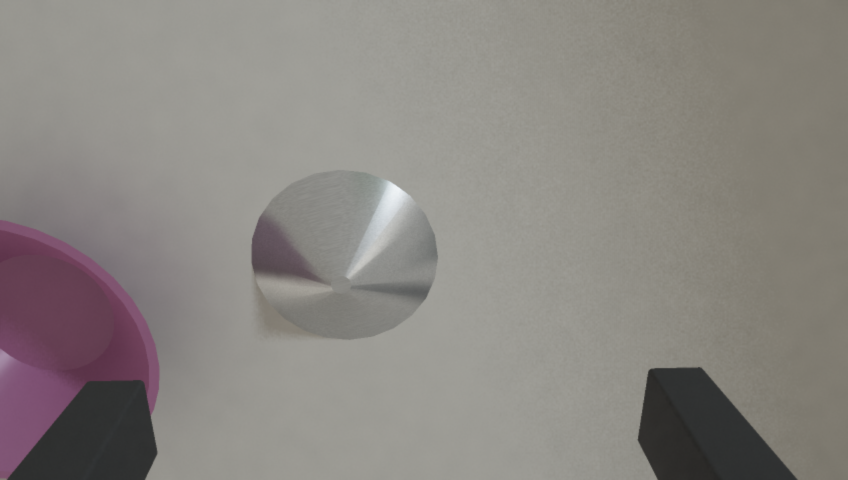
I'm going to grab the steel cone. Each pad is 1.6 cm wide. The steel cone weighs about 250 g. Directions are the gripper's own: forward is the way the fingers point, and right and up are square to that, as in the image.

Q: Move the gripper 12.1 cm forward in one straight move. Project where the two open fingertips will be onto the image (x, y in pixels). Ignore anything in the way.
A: (268, 195) and (523, 192)

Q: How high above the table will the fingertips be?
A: 1.6 cm

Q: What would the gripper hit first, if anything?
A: Nothing

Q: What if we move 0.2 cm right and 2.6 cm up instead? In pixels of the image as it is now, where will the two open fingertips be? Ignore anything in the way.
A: (137, 287) and (673, 277)

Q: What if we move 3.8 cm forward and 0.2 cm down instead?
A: (209, 320) and (588, 312)

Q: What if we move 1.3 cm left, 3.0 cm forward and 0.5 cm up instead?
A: (132, 314) and (539, 306)

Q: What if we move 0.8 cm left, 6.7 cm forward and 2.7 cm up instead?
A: (192, 162) and (537, 159)
